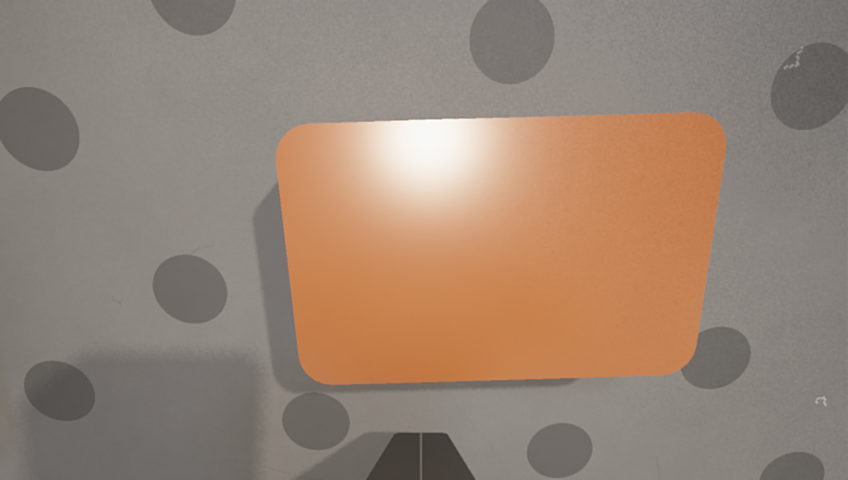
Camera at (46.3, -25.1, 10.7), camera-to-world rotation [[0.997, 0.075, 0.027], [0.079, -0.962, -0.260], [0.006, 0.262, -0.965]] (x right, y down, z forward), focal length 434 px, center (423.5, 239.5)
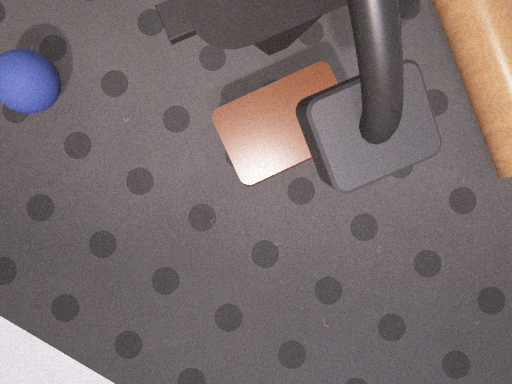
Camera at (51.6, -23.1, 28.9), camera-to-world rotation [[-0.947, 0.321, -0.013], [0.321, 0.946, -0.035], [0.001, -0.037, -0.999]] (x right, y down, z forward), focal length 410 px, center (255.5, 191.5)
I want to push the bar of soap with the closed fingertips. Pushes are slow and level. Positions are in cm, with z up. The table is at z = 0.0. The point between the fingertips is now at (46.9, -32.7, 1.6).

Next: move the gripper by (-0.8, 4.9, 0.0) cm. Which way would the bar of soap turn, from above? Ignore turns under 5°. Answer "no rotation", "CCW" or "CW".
CW

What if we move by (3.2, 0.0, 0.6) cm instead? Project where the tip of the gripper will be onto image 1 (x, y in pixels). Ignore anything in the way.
(556, 465)
